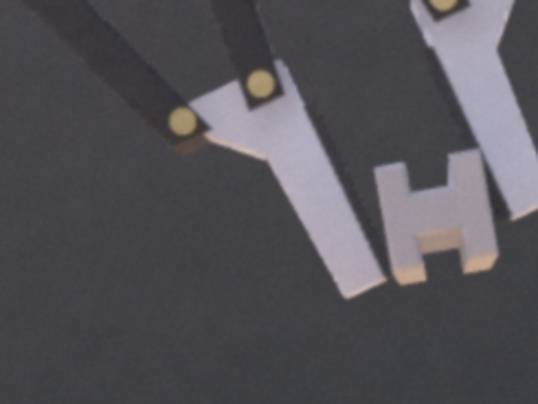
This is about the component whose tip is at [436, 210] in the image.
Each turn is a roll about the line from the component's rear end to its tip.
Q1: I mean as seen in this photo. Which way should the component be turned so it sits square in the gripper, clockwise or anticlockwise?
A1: Anticlockwise
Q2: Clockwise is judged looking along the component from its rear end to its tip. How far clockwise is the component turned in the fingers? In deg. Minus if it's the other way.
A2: -15
